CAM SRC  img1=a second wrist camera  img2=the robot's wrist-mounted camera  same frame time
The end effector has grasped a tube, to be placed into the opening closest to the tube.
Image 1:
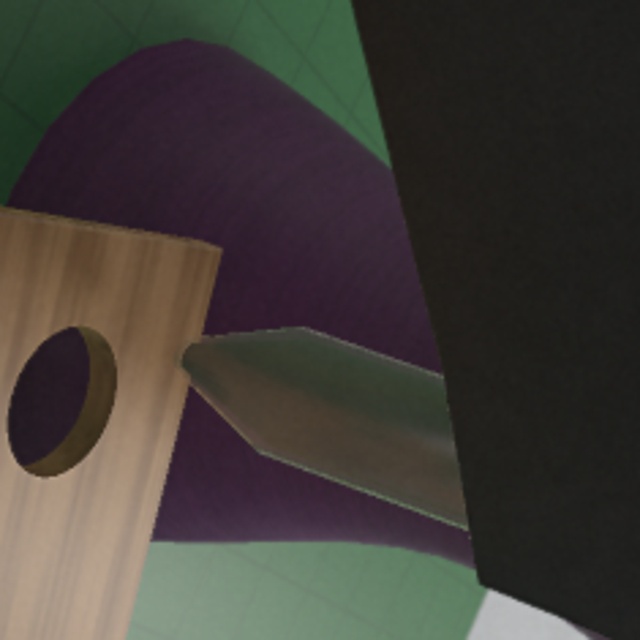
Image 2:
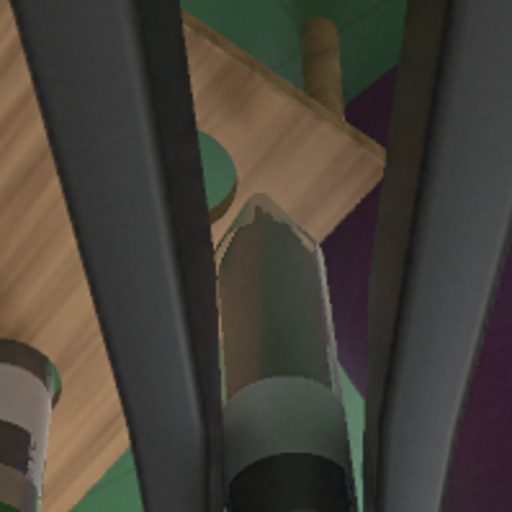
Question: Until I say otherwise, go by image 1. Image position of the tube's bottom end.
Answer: (182, 354)
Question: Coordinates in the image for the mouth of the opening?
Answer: (64, 402)
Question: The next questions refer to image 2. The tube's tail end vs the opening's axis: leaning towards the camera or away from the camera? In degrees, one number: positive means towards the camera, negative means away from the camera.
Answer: -2
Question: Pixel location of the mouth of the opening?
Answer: (173, 180)
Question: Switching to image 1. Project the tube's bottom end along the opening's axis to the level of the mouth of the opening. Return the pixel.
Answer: (129, 334)
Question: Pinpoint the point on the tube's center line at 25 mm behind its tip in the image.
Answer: (406, 435)
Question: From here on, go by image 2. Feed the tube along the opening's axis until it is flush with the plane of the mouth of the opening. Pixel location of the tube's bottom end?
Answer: (259, 171)
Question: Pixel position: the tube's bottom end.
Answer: (259, 204)
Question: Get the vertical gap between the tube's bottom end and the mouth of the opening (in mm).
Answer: 6.5 mm
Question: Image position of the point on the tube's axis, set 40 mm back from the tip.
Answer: (285, 448)
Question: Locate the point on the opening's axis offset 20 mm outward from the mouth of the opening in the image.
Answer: (169, 284)
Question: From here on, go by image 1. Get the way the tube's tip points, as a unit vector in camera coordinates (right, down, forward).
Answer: [-0.91, -0.34, 0.23]
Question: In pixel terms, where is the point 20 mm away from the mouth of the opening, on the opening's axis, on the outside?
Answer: (234, 469)
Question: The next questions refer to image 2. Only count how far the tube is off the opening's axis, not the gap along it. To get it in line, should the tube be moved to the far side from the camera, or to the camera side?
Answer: To the far side from the camera, 1.6 mm.
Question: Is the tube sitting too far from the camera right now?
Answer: No
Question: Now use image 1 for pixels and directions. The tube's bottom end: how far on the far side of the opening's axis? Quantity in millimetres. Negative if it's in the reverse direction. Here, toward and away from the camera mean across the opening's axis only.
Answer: 5.8
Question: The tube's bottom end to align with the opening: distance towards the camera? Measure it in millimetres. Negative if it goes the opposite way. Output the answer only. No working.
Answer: 5.8
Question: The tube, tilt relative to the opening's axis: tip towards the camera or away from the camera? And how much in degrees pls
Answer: towards, 4°
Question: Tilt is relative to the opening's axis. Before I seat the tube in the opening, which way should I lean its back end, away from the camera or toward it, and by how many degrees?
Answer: Toward the camera, by 4 degrees.
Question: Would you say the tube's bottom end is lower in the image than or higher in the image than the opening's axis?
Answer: higher
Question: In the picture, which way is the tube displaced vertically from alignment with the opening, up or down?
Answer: Up
